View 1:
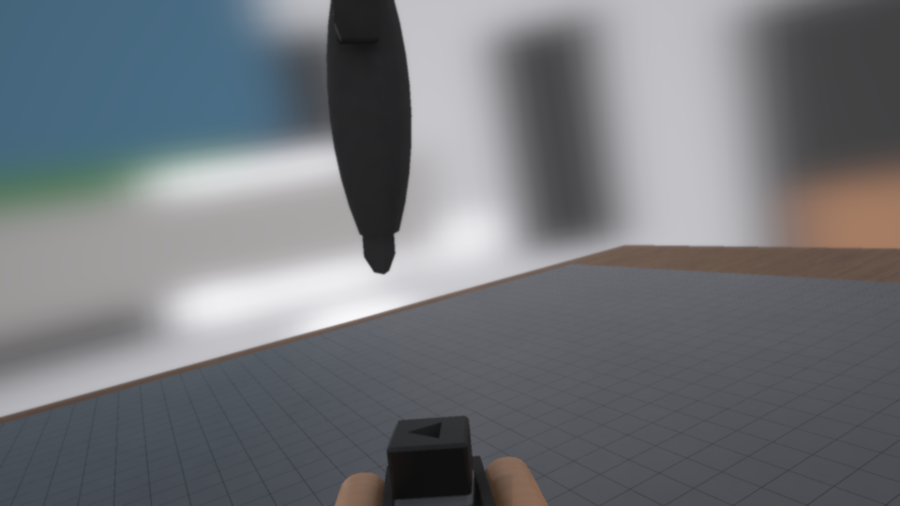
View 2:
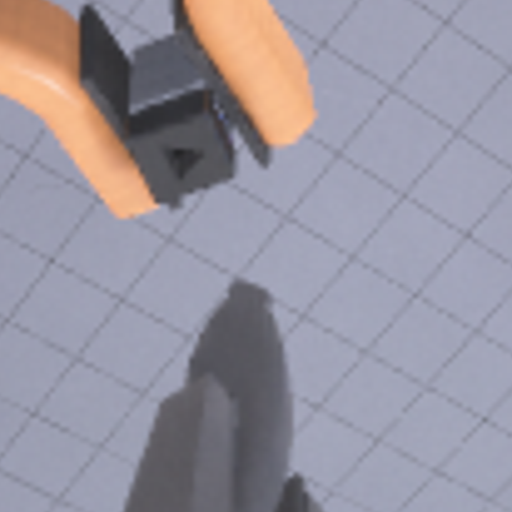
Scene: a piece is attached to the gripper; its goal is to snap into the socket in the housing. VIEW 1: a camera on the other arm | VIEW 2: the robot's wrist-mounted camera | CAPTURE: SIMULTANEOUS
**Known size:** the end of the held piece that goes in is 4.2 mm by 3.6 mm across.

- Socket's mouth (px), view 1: [429, 430]
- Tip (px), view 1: [382, 272]
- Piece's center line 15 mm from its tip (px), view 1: [374, 155]
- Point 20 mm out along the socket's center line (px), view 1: [412, 271]
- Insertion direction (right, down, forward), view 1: [0.09, 0.99, 0.11]
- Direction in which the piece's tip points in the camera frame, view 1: [0.05, 0.98, 0.20]
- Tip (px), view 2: [247, 287]
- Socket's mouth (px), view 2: [181, 160]
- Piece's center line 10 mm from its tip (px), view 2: [243, 341]
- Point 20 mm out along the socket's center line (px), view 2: [181, 262]
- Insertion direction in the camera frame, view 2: [-0.09, -0.52, 0.85]
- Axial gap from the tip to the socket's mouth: 19.3 mm
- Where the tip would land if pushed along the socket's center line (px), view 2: [241, 187]
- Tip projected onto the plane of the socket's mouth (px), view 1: [398, 415]
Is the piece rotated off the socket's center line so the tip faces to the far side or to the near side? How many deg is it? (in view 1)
5° to the far side
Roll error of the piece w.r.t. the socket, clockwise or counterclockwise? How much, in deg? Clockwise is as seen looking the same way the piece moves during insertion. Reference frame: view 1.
11° clockwise
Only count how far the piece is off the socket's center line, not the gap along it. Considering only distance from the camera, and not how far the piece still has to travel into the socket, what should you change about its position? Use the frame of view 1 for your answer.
Move it closer to the camera
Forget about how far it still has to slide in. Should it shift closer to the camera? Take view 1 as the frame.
Yes
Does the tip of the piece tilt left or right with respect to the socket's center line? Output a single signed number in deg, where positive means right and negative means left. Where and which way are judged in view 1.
-2
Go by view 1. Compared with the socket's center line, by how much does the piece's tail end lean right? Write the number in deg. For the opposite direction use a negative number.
2
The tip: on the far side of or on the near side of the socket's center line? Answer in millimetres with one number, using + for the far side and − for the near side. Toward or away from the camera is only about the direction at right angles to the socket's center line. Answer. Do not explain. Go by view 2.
3.6
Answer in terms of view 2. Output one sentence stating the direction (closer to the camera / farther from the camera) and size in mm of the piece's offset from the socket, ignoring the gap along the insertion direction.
The piece is 3.6 mm farther from the camera.
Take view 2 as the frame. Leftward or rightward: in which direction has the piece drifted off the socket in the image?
Rightward
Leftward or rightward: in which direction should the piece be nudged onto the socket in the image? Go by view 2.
Leftward
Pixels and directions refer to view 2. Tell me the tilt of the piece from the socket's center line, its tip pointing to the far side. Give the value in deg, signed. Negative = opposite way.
3
